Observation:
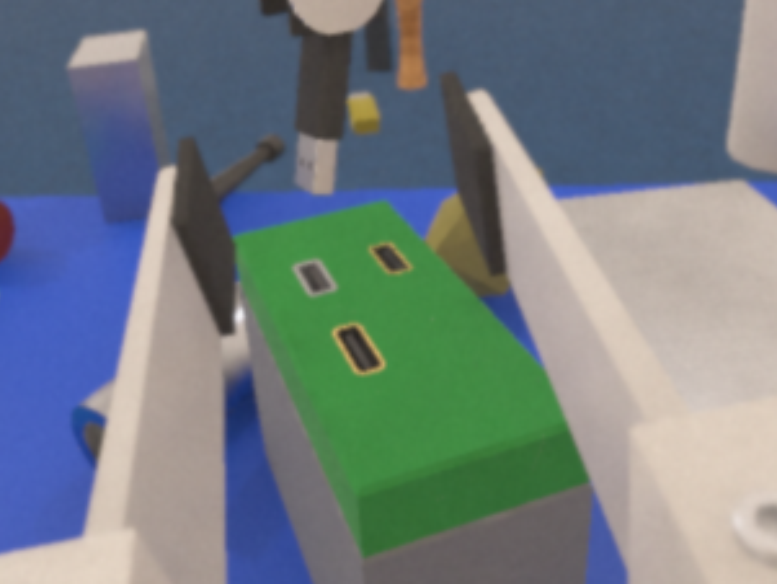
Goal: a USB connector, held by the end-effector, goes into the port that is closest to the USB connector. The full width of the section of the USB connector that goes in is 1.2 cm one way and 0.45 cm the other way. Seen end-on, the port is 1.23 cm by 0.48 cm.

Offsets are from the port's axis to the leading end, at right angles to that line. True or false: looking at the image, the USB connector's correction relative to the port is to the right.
False

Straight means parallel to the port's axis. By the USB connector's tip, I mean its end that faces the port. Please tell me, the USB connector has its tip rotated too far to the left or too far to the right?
Too far to the left.

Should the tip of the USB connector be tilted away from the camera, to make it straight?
Yes

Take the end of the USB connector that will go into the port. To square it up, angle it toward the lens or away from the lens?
Away from the lens

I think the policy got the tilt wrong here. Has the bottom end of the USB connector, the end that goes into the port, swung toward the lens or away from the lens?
toward
